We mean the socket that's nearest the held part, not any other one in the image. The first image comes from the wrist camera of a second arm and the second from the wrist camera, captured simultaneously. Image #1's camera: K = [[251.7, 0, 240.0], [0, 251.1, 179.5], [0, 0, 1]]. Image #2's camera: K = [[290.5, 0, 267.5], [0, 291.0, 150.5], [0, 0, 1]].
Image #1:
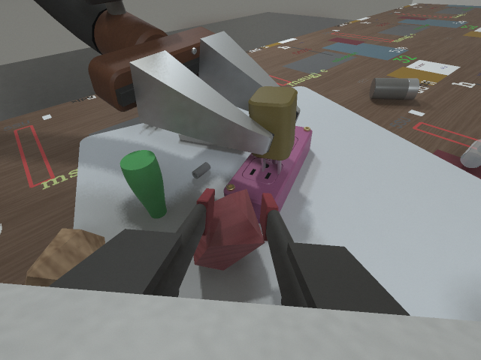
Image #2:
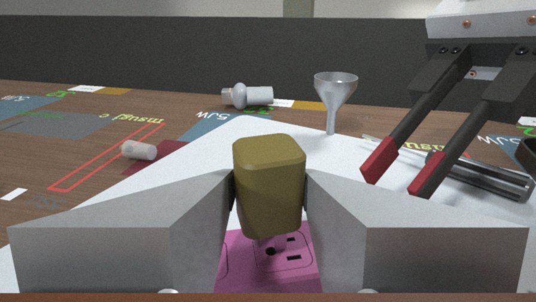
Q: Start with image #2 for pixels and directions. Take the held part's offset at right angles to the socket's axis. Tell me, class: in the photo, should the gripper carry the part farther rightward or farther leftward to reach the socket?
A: It should carry it farther rightward.
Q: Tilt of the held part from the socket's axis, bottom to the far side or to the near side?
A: far side
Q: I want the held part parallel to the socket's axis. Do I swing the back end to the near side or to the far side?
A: far side
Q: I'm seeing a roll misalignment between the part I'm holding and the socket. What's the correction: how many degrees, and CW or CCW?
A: 6° CW
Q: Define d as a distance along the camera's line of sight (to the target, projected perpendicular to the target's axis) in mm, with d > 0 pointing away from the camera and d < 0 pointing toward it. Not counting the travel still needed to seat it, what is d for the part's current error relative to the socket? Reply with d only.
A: 5.0
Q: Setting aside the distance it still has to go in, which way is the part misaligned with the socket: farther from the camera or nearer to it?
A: Farther
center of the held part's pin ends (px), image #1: [273, 167]
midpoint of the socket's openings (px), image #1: [262, 170]
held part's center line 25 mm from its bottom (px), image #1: [273, 140]
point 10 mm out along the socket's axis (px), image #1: [262, 159]
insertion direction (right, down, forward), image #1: [0.05, 0.76, 0.65]
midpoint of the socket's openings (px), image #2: [281, 249]
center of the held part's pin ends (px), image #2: [268, 242]
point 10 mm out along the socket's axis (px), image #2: [282, 235]
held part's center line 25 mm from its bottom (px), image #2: [268, 206]
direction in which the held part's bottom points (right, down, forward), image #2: [0.00, 0.87, 0.50]
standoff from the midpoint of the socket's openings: 0.3 mm
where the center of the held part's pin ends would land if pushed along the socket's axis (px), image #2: [268, 242]
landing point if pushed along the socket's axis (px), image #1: [273, 167]
